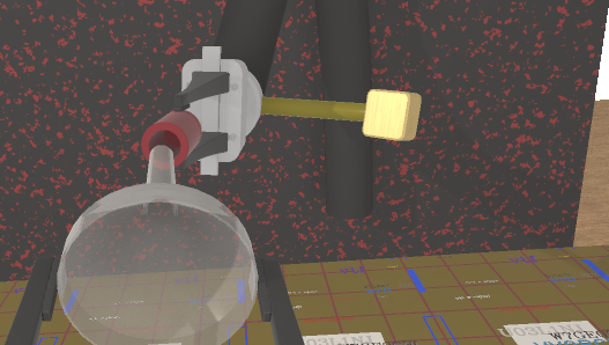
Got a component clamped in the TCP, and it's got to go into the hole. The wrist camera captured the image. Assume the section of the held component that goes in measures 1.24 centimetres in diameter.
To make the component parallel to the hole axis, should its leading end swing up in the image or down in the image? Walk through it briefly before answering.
Leading end at [161, 155]
50 mm back along its center line: [160, 213]
If it were straight, that would be at [131, 185]
The difference has a component of 28.4 px down in the image
At about 2.75 px/mm, that's 28.4 / 2.75 = 10.3 mm
Its rear end leans asin(10.3 / 50) = 12° that way, so its leading end points up in the image
So: Down
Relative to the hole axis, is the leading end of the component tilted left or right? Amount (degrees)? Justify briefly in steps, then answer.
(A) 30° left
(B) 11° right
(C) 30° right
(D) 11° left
Leading end at [161, 155]
50 mm back along its center line: [160, 213]
If it were straight, that would be at [131, 185]
The difference has a component of 26.8 px right
At about 2.8 px/mm, that's 26.8 / 2.8 = 9.6 mm
Its rear end leans asin(9.6 / 50) = 11° that way, so its leading end points left
So: D
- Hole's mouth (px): [164, 146]
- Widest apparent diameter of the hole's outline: 33 px
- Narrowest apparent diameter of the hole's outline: 31 px
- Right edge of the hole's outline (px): [180, 146]
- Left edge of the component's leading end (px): [149, 156]
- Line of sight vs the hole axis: 16°
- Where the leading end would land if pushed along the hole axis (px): [167, 150]
